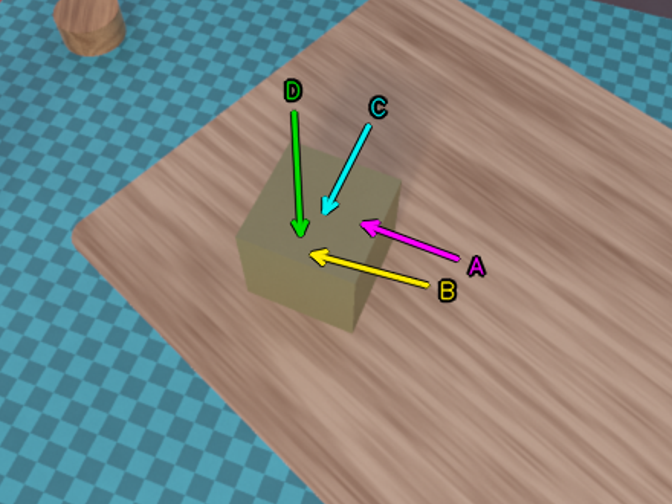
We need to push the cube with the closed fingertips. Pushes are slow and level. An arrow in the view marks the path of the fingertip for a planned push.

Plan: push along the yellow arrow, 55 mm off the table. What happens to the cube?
It slides, and turns clockwise by about 40° (seen from above).
